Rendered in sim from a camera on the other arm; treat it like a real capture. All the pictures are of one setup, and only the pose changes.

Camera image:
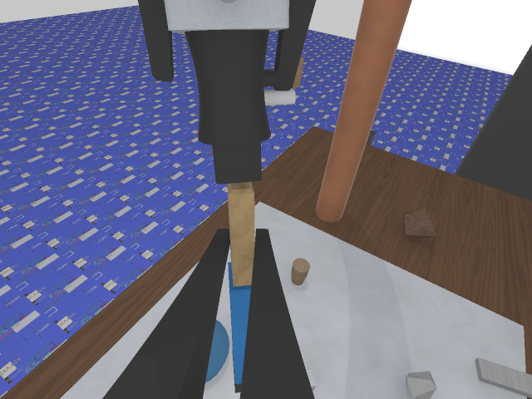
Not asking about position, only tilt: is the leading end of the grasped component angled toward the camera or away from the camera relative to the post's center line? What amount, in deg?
away, 1 degree
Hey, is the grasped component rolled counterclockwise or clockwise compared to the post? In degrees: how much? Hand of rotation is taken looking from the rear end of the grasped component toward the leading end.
0 degrees
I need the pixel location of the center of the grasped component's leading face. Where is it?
(236, 170)
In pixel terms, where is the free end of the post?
(239, 181)
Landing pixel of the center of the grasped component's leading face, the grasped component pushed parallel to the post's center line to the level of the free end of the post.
(237, 184)

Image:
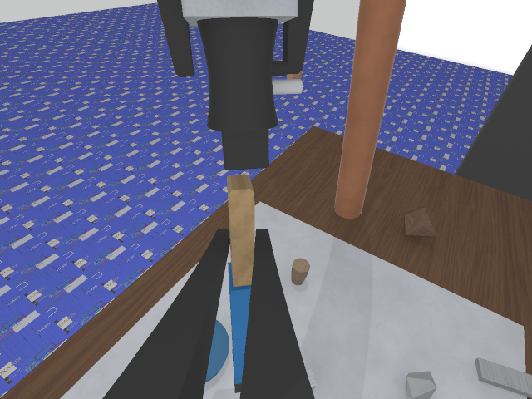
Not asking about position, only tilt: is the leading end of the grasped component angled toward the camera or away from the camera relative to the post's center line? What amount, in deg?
0 degrees
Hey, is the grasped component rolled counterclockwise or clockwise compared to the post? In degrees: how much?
0 degrees
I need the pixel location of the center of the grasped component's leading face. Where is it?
(244, 158)
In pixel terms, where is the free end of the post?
(239, 181)
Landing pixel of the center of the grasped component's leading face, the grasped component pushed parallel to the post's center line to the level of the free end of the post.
(244, 180)

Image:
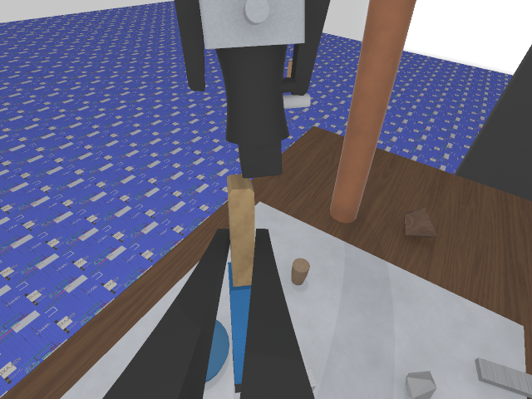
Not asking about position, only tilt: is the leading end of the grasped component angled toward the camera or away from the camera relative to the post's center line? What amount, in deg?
0 degrees
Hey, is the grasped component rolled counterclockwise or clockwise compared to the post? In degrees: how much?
clockwise, 1 degree
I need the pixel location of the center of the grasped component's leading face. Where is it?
(259, 166)
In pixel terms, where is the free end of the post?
(239, 181)
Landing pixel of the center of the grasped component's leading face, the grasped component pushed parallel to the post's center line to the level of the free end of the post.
(259, 171)

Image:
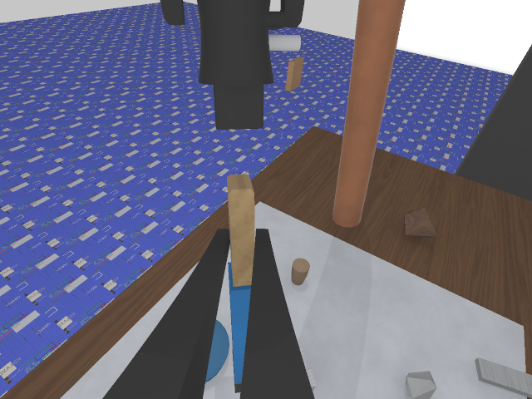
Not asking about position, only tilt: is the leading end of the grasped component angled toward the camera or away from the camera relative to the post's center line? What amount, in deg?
0 degrees
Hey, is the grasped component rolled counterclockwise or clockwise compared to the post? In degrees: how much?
0 degrees
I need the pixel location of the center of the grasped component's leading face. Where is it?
(237, 121)
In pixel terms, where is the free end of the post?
(239, 181)
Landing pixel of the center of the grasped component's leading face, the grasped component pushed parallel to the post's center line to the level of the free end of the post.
(239, 181)
